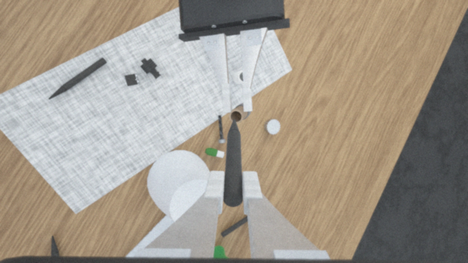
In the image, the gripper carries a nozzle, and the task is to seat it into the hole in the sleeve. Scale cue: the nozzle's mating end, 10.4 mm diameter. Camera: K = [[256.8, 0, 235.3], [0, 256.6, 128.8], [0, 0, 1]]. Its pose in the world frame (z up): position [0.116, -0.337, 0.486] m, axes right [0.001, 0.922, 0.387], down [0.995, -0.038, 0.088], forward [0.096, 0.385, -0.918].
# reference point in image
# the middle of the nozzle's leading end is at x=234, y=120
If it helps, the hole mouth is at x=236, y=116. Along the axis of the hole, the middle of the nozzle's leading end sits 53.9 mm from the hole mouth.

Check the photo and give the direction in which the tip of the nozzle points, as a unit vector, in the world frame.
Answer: [-0.36, 0.36, -0.86]

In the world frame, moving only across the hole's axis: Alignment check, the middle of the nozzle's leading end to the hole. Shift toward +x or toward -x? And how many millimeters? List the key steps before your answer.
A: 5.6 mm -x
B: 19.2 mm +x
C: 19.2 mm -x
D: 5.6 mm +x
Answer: Move to the right ≈ -9.9 mm, along [0.03, 0.82, 0.57]
Move toward the bottom of the picture ≈ 6.0 mm, along [0.99, 0.05, -0.11]
x: -9.9 × 0.03 + 6.0 × 0.99 = 5.6 mm
=> D

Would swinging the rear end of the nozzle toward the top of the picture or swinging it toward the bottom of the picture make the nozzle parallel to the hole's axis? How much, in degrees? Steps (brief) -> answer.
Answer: Tip at x=234, y=120
50 mm back along its center line: x=233, y=149
If it were straight, that would be at x=218, y=133
The difference has a component of 16.3 px toward the bottom of the picture
At about 1.34 px/mm, that's 16.3 / 1.34 = 12.2 mm
Its rear end leans asin(12.2 / 50) = 14° that way, so its tip points toward the top of the picture
=> Up, 14°

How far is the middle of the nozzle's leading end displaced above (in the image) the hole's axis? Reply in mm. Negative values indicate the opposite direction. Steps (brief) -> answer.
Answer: Tip at x=234, y=120, hole at x=236, y=116
Gap along the axis ≈ 53.9 mm
Pushed straight in, it lands at x=244, y=111
Its miss has a component of 5.4 px toward the top of the picture
Scale that way ≈ 0.89 px/mm
Offset = 5.4 / 0.89 = 6.1 mm
=> +6.1

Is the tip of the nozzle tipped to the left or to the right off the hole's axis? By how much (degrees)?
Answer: Left, 12°

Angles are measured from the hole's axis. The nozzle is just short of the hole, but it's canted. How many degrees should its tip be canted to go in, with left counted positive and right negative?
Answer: -12°

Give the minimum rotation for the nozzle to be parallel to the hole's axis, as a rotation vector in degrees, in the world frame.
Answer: [11, -11, -9]

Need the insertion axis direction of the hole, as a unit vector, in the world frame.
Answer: [-0.12, 0.57, -0.81]
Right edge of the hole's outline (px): x=241, y=116
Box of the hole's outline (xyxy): [230, 111, 241, 121]
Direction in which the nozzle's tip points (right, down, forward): [0.00, -0.45, 0.89]
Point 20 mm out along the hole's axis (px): x=232, y=119
